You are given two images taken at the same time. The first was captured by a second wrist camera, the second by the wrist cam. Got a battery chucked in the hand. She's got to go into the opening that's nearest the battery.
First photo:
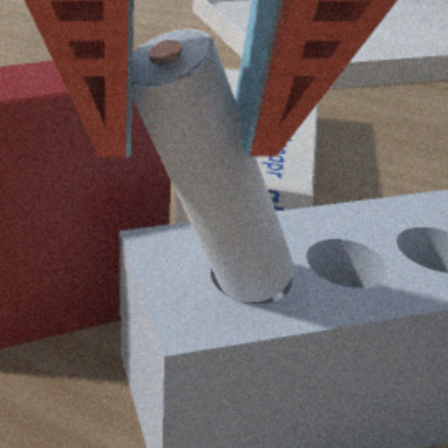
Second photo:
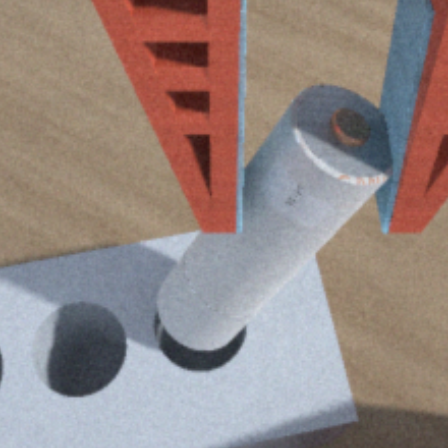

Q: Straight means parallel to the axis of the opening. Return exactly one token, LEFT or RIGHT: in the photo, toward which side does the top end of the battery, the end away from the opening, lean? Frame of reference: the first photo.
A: LEFT
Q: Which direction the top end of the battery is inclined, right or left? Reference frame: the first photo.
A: It is inclined to the left.
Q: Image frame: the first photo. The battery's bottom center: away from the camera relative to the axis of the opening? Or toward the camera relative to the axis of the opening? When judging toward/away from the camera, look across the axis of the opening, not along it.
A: toward
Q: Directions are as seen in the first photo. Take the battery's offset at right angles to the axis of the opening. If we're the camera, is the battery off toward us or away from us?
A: toward us
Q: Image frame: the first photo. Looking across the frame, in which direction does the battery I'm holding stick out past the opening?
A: To the right.
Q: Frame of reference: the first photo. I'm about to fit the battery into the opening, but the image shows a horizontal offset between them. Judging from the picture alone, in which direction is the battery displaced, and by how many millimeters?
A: Right, 0.7 mm.
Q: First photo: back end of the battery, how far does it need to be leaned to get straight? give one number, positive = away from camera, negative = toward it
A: +16°
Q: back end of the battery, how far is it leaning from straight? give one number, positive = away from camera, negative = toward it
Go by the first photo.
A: -16°
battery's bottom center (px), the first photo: (255, 270)
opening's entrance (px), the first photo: (250, 276)
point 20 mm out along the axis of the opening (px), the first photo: (258, 184)
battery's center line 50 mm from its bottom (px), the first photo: (166, 55)
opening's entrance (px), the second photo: (200, 324)
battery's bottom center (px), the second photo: (198, 309)
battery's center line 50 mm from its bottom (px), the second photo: (347, 130)
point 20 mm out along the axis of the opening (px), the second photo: (198, 291)
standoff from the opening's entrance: 2.7 mm
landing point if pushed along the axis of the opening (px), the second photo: (198, 313)
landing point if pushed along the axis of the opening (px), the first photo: (254, 282)
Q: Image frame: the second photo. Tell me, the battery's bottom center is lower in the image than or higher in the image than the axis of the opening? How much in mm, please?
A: higher, 1.8 mm
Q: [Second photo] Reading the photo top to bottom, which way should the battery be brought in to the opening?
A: Toward the bottom
